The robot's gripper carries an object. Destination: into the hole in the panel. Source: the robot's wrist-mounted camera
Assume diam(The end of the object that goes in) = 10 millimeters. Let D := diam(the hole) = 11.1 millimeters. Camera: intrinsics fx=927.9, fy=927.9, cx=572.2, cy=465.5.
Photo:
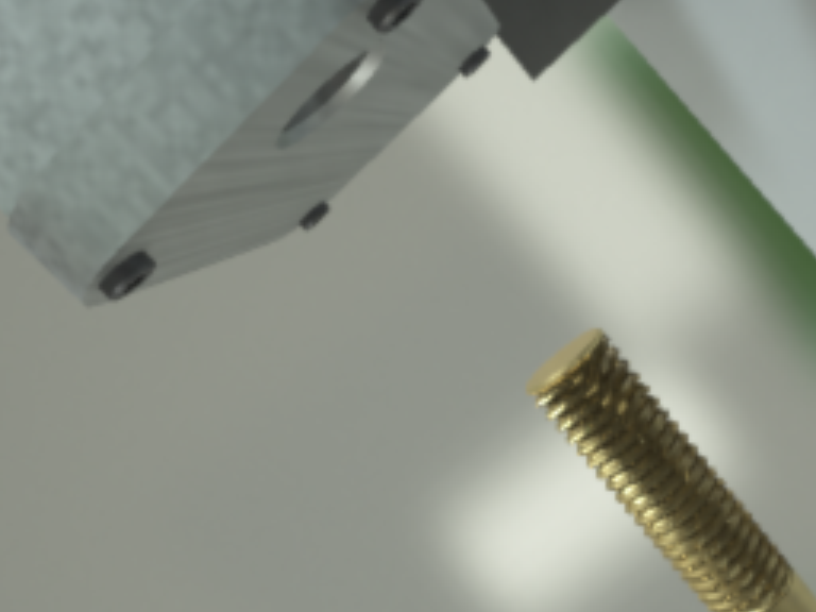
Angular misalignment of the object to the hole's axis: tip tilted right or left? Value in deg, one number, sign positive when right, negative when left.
+2
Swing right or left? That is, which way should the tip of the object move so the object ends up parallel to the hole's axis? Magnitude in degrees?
left, 2°
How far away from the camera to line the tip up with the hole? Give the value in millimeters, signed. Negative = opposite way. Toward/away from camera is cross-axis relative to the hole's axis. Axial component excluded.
+0.2
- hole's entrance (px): [331, 98]
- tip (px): [561, 358]
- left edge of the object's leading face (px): [523, 389]
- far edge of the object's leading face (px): [556, 352]
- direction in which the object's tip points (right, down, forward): [-0.63, -0.73, -0.26]
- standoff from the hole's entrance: 31.1 mm
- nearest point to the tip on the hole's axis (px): [560, 358]
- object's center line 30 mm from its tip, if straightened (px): [748, 570]
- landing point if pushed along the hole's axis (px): [331, 97]
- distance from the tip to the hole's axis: 0.2 mm
